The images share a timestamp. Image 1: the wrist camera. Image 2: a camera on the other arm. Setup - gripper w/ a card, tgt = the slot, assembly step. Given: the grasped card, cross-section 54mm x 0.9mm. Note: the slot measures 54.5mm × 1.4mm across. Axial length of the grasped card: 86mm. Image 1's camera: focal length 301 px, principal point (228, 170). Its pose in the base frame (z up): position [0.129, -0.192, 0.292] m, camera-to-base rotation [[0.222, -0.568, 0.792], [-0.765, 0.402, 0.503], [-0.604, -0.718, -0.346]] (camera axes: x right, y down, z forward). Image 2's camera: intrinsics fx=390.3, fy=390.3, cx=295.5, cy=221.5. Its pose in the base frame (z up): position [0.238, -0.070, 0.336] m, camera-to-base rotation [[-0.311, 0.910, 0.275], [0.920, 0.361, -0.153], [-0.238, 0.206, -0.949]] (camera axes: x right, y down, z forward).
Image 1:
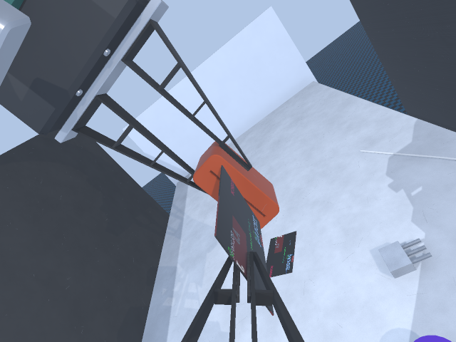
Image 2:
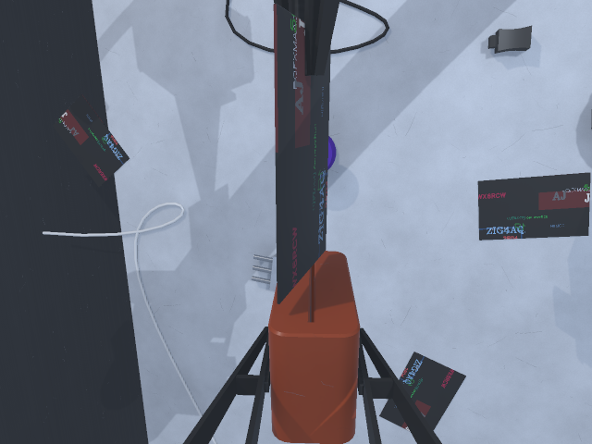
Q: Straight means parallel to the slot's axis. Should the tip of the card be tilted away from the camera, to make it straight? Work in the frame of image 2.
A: Yes
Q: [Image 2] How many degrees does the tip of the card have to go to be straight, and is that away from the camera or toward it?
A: 2°, away from the camera
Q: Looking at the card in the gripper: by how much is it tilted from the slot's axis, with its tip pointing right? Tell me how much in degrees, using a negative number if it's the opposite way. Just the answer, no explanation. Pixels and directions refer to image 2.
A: -1
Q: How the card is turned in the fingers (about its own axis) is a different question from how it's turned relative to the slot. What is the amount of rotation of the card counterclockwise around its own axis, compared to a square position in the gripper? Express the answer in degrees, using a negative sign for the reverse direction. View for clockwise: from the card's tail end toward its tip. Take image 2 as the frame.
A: 30
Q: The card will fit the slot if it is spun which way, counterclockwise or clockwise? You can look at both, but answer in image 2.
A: counterclockwise
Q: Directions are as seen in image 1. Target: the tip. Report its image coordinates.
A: (241, 194)
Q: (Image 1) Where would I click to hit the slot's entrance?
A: (238, 194)
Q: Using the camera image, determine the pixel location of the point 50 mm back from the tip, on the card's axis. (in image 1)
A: (243, 234)
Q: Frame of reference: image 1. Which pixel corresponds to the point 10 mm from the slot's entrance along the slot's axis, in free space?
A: (238, 200)
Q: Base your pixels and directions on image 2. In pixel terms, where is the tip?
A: (305, 272)
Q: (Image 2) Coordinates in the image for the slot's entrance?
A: (312, 282)
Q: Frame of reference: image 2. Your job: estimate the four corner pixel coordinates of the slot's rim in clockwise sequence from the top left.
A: (311, 255), (314, 255), (314, 319), (309, 319)
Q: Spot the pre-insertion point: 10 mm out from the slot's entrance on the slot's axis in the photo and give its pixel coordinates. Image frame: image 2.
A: (312, 258)
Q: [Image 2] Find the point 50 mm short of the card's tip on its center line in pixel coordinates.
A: (306, 138)
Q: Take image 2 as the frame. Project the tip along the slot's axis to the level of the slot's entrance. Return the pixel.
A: (305, 281)
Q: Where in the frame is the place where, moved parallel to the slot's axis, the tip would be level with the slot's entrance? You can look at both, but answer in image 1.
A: (241, 192)
